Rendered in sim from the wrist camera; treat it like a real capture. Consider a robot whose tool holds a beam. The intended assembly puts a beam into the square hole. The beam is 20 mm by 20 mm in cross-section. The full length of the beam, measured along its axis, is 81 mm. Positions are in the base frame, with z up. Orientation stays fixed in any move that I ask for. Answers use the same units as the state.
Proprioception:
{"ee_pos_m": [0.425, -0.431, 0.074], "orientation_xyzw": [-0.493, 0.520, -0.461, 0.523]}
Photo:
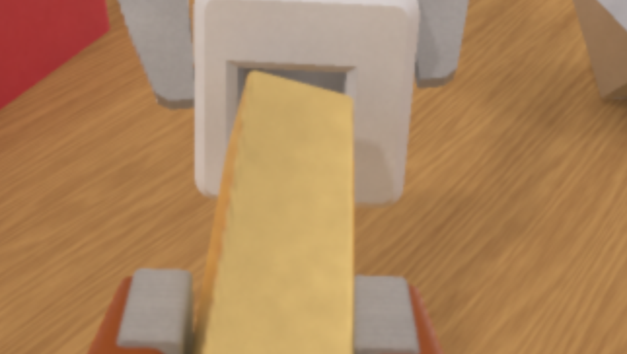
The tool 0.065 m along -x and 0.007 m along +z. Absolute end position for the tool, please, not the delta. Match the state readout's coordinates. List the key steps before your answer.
Now at [0.425, -0.431, 0.074]
Move by [-0.065, 0.000, 0.007]
x: 0.425 - 0.065 = 0.360
y: -0.431 + 0.000 = -0.431
z: 0.074 + 0.007 = 0.081
So: [0.360, -0.431, 0.081]
